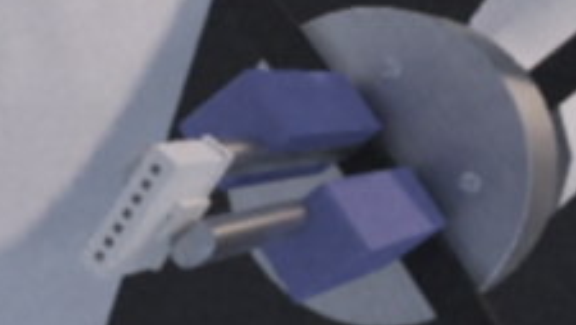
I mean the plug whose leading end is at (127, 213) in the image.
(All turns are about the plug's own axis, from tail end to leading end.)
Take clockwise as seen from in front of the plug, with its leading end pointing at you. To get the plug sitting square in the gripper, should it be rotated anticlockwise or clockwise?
Clockwise
